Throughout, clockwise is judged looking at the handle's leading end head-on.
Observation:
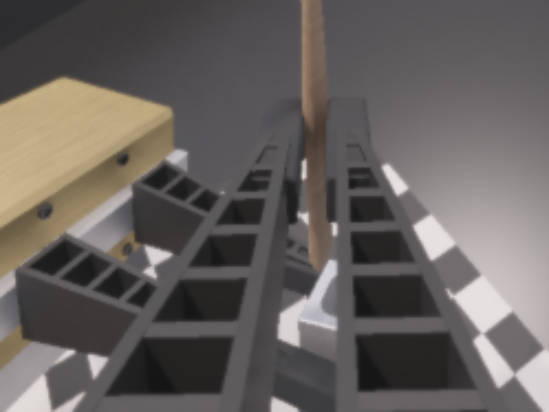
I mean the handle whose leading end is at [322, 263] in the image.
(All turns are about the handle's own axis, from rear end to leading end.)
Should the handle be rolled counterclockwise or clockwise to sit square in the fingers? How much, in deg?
Clockwise, 20°
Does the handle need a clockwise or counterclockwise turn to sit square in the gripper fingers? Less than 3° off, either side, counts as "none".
Clockwise
